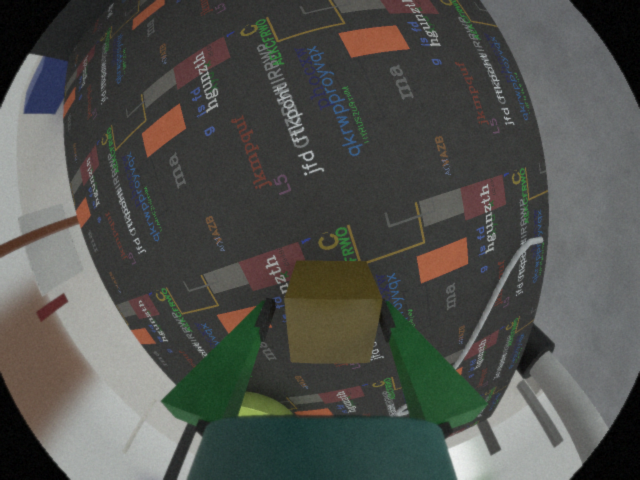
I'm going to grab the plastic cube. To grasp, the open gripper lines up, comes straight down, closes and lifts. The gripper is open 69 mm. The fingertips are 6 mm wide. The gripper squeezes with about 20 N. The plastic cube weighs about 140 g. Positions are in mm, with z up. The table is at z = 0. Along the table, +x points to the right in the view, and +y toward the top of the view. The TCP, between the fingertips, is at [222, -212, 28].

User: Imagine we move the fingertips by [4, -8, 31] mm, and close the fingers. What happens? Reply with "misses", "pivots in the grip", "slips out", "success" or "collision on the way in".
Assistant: misses
